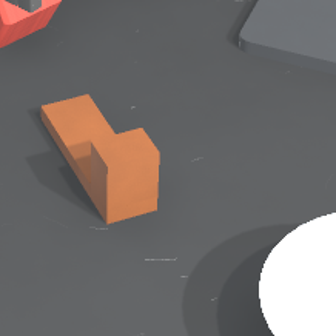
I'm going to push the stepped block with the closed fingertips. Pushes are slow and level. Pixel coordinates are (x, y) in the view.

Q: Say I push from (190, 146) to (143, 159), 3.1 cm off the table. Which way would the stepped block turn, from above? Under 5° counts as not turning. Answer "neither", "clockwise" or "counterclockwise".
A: clockwise
